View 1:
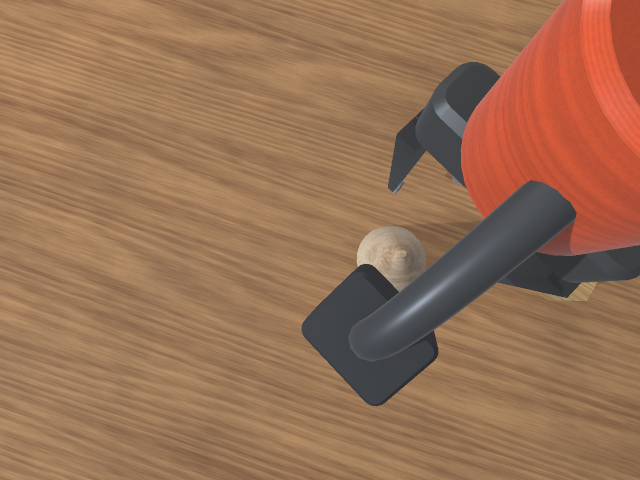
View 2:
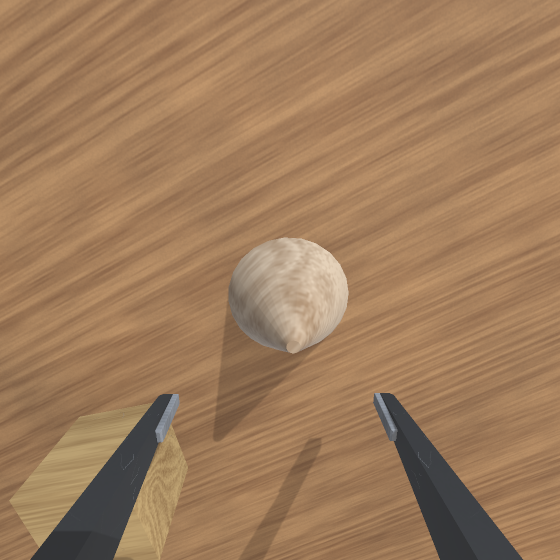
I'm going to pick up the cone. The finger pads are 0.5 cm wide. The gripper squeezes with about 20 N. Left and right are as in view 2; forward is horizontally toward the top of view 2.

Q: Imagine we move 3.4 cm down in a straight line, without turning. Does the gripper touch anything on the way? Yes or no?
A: Yes
